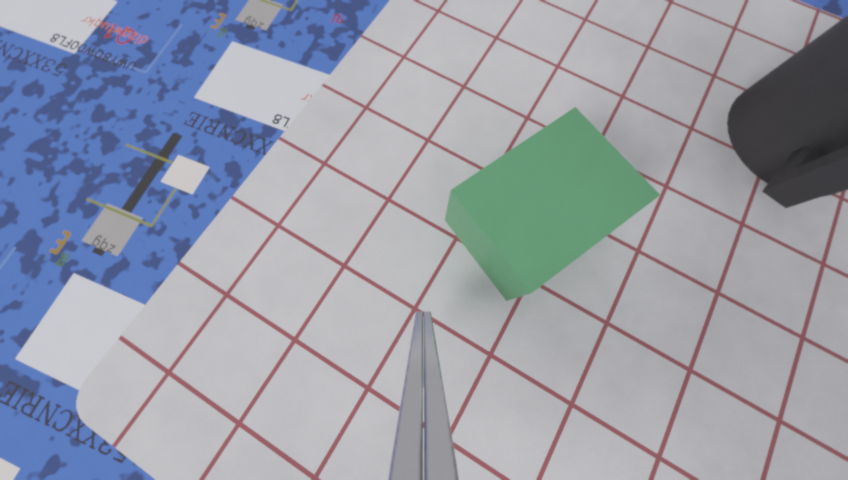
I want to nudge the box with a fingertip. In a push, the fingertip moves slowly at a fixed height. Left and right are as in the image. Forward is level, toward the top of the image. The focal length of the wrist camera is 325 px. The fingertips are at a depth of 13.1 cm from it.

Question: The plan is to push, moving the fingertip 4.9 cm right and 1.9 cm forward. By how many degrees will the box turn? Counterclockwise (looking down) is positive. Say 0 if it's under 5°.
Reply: 17

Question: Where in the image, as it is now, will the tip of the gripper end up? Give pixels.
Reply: (539, 274)

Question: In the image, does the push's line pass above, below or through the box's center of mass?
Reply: Below it

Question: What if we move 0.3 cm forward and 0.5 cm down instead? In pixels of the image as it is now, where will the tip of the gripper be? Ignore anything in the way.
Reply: (423, 314)

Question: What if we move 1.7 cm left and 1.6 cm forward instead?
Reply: (383, 281)
